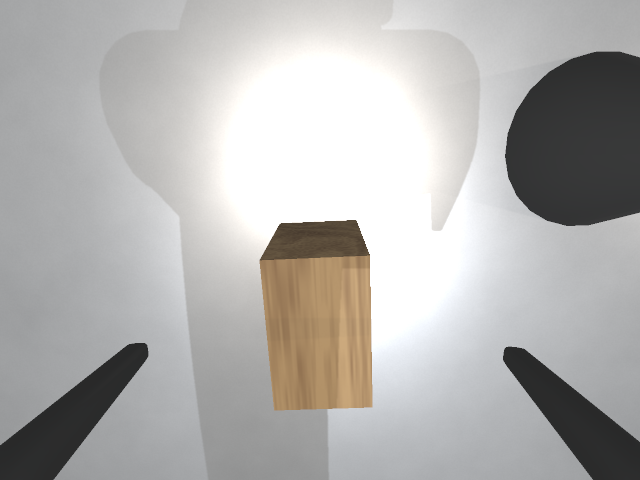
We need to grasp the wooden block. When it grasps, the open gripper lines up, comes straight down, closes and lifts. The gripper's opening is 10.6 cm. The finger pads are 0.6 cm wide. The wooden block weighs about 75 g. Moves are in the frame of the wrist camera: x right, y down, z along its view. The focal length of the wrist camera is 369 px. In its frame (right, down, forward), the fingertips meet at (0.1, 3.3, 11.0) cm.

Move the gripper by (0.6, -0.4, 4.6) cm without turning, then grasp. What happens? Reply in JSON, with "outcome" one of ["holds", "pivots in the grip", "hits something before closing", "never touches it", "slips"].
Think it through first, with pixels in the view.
Open fingertips: (213, 309) and (464, 311)
Their height above the table: 3.1 cm
Way in: clear.
The fingers overlap it by 2.6 cm from their tips.
Width at the pads: 3.6 cm
Once gripped, the pads press on it head-on.
Weight: about 75 g
Center of mass: (320, 303), 0.2 cm horizontally from the middle of where it's gripped
The pads can hold that.
Answer: {"outcome": "holds"}

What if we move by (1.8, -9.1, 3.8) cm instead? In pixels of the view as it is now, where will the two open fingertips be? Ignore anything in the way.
(237, 97) and (502, 97)

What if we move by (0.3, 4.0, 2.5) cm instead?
(187, 439) and (476, 443)
